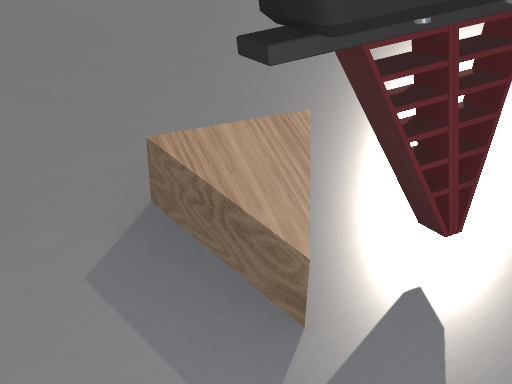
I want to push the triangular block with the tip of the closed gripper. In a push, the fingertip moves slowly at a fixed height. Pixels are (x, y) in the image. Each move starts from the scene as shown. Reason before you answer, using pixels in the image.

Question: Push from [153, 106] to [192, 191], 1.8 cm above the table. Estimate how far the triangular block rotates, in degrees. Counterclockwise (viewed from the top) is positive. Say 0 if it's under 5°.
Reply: Center of mass: [252, 195]
Looking along the push, its line passes 2.1 cm right of the center of mass.
Pushing on the right turns it counterclockwise.
Answer: 31

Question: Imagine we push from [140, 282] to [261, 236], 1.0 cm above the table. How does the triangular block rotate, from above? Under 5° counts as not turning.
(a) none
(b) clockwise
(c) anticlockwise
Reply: Center of mass: [252, 195]
Looking along the push, its line passes 1.6 cm right of the center of mass.
Pushing on the right turns it counterclockwise.
Answer: c

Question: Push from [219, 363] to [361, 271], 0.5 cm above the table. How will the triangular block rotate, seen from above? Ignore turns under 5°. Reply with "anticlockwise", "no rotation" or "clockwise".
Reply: Center of mass: [252, 195]
Looking along the push, its line passes 4.7 cm right of the center of mass.
Pushing on the right turns it counterclockwise.
Answer: anticlockwise

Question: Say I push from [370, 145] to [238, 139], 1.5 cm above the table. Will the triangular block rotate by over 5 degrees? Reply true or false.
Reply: Center of mass: [252, 195]
Looking along the push, its line passes 3.6 cm right of the center of mass.
Pushing on the right turns it counterclockwise.
Answer: true
